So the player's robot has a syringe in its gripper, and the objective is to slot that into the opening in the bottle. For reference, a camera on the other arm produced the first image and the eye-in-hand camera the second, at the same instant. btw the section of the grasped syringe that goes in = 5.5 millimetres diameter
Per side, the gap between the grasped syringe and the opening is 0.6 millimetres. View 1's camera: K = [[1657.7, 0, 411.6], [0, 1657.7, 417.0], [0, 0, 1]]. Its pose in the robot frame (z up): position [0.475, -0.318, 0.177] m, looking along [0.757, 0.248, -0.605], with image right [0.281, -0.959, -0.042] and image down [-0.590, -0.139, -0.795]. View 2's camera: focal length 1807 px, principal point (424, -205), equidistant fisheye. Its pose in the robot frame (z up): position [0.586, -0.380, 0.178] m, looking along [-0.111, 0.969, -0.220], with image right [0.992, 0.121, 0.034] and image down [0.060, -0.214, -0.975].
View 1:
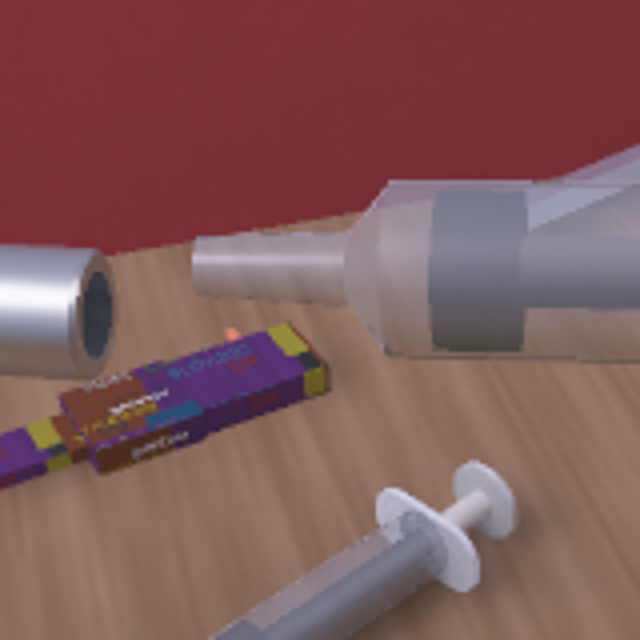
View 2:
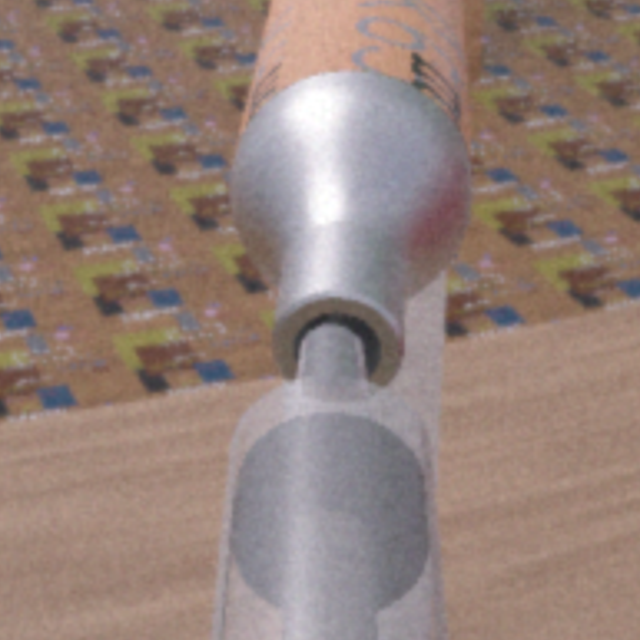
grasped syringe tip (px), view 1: (199, 266)
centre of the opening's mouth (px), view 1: (97, 315)
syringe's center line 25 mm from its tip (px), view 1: (542, 272)
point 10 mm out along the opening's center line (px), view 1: (225, 323)
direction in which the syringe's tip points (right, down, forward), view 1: [-0.99, -0.03, 0.13]
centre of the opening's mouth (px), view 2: (337, 350)
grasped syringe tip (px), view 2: (332, 351)
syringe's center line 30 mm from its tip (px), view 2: (330, 611)
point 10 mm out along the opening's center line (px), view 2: (331, 420)
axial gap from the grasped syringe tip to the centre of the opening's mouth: 8.6 mm
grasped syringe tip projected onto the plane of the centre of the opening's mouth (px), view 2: (337, 293)
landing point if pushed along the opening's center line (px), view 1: (86, 260)

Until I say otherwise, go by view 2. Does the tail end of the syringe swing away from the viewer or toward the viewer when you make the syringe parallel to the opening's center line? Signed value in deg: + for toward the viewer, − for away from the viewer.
-1

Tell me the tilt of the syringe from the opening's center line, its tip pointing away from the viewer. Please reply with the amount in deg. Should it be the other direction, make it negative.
+1

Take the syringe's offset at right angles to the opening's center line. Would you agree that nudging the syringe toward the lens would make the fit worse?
Yes

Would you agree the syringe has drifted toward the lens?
Yes

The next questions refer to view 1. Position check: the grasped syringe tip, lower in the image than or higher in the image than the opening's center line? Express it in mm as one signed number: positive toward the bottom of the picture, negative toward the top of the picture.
-4.1

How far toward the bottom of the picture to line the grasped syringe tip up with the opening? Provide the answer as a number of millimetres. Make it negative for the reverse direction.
+4.1
